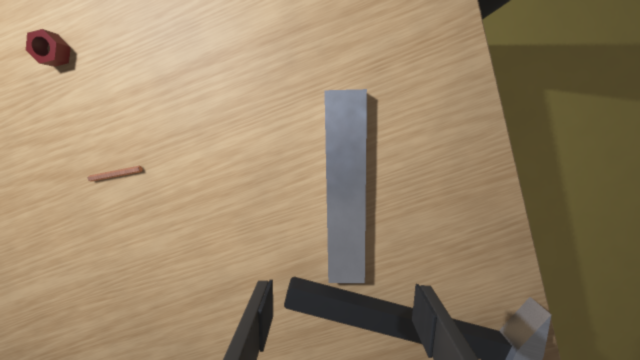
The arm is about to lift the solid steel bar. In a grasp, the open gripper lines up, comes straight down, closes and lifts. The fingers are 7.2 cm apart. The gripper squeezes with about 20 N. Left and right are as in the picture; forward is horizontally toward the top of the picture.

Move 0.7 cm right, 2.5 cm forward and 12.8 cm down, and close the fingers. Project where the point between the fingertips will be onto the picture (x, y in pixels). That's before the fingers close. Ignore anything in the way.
(342, 190)

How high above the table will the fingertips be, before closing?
0.7 cm

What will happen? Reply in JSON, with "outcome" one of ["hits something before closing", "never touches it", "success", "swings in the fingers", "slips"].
{"outcome": "success"}

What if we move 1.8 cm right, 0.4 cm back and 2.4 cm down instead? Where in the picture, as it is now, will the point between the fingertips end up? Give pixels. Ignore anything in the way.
(370, 280)

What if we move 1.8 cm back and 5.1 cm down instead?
(338, 276)
